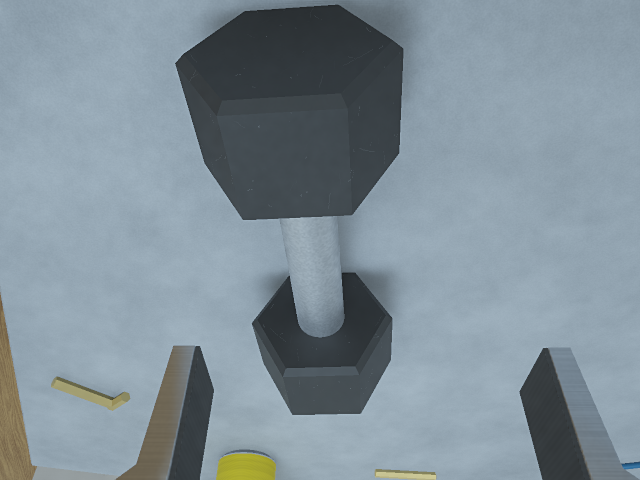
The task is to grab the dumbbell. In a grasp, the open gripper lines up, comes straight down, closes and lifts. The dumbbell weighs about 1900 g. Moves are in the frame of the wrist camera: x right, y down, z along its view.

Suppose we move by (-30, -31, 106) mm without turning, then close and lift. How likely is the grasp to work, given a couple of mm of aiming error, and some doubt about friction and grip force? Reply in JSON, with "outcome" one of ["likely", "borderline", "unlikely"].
{"outcome": "borderline"}

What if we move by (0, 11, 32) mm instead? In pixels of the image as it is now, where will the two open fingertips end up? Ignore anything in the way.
(229, 378) and (489, 380)

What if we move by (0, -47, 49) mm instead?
(237, 198) and (473, 199)

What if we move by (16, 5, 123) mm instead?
(294, 316) and (462, 317)

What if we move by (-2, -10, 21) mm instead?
(214, 317) and (492, 319)

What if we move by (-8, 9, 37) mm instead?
(206, 369) and (458, 370)

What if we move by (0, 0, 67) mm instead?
(244, 326) and (460, 327)

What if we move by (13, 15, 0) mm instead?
(260, 426) and (583, 429)

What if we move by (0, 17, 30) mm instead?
(227, 401) and (492, 403)
